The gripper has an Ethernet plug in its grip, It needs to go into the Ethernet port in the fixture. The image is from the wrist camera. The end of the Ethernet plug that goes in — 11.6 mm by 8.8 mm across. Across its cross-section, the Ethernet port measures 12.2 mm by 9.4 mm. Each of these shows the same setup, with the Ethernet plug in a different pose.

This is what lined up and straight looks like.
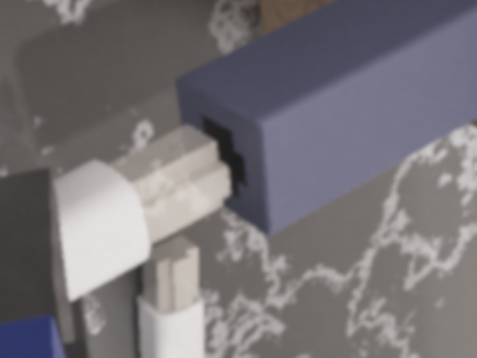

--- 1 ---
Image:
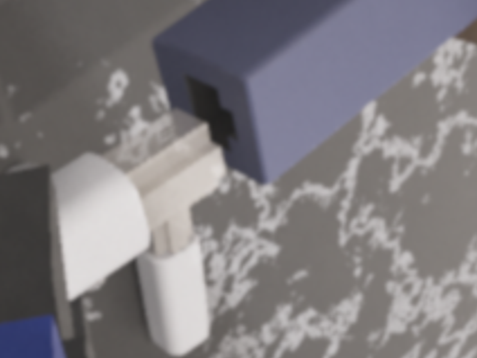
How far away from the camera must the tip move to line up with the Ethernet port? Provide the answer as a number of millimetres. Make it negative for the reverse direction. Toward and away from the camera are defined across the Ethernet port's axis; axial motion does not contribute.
-2.4

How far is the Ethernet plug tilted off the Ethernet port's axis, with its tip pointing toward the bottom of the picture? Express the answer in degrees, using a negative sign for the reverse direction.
4

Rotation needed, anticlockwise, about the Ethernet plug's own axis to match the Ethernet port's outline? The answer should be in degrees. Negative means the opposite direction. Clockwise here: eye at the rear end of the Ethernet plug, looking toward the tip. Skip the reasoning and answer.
-2

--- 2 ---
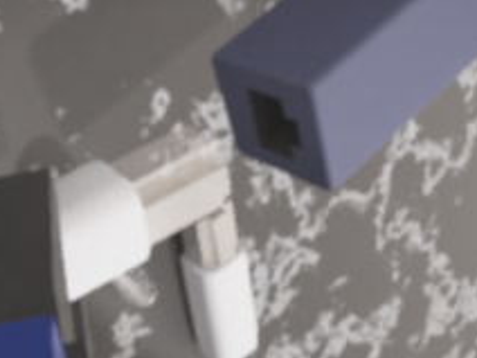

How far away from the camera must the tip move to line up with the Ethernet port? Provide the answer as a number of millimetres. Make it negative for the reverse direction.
-0.4

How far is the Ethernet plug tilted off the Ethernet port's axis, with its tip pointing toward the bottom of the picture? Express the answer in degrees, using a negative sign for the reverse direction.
12

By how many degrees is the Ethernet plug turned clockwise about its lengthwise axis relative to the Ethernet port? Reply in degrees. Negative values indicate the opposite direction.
0

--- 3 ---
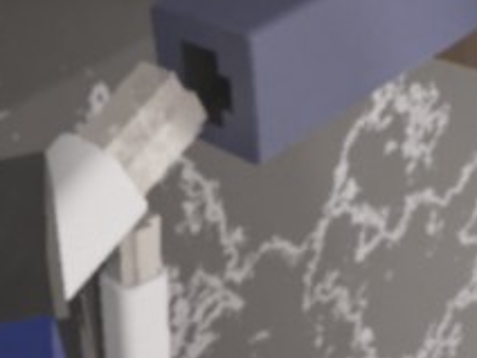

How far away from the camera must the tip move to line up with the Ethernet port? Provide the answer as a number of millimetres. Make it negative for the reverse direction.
-3.9

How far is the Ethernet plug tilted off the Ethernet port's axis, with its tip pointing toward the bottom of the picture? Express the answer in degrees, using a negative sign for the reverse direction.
-18

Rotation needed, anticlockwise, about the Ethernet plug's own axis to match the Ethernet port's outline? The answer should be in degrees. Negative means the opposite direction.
0

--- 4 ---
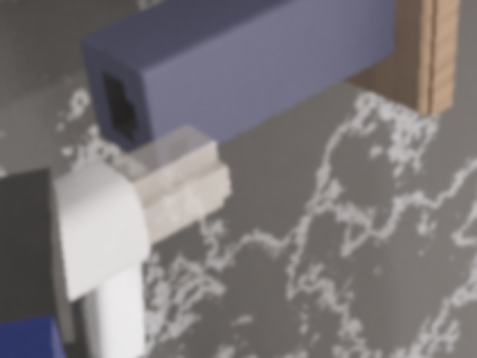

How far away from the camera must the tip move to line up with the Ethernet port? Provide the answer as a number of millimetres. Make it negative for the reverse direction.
20.1

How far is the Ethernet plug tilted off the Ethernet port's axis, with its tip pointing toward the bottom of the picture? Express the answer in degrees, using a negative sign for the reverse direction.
0

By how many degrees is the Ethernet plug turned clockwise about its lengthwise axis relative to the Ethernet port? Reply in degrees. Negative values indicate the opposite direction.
0

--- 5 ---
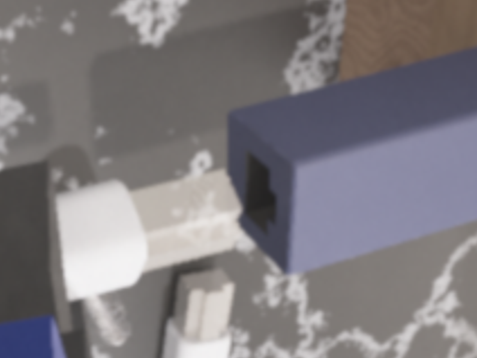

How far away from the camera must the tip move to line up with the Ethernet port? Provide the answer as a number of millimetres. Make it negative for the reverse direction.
6.5

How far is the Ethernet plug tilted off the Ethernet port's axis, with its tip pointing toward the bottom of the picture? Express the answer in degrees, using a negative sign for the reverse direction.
1

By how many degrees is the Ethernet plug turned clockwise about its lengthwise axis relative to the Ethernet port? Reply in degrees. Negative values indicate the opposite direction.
31
